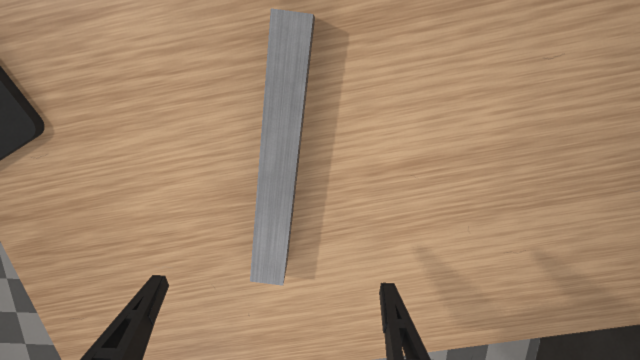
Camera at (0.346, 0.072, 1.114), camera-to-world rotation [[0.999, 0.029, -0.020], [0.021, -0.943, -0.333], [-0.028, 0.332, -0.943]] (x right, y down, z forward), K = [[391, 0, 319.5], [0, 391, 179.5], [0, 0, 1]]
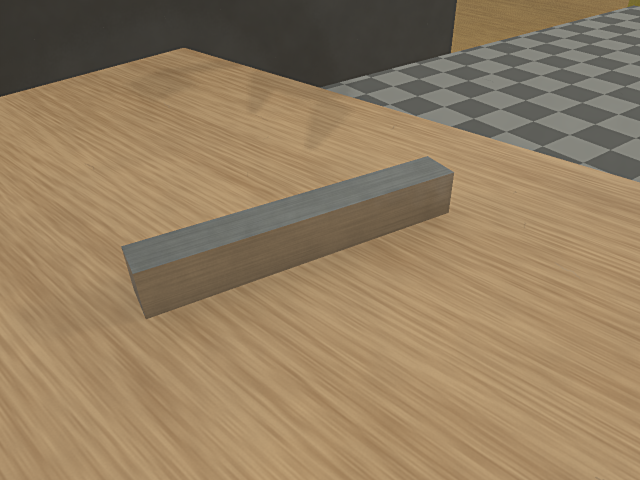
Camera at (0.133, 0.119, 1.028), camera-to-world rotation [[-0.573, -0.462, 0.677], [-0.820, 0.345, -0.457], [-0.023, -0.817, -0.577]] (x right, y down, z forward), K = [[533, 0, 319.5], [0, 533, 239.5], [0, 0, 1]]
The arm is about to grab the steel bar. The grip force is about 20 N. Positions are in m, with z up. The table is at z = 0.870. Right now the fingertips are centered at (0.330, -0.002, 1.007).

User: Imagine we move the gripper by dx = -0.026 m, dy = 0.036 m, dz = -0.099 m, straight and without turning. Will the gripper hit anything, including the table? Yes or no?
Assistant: No

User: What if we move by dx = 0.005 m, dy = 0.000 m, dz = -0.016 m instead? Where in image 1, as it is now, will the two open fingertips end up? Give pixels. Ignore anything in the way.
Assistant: (200, 255) and (389, 261)

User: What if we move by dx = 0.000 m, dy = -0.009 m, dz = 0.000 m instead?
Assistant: (170, 303) and (377, 310)

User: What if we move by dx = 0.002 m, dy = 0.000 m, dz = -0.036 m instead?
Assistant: (208, 229) and (374, 234)

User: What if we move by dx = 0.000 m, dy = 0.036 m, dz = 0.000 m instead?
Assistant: (153, 173) and (388, 179)

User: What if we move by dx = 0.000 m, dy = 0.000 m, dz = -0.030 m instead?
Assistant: (197, 236) and (370, 242)

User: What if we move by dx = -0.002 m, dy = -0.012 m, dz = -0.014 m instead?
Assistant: (181, 286) and (368, 292)
